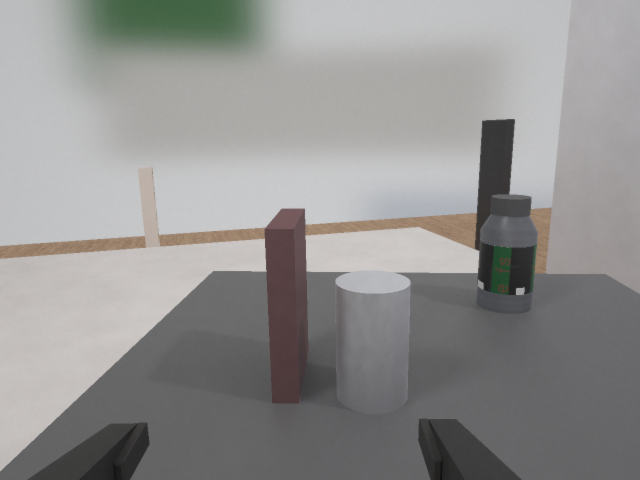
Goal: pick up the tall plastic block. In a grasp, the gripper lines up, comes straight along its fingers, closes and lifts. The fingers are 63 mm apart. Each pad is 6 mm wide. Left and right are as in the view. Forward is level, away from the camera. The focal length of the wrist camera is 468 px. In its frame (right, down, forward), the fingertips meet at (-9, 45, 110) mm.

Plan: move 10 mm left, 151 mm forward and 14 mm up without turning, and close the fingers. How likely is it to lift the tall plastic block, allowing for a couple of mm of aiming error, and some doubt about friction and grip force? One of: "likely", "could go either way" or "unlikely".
likely
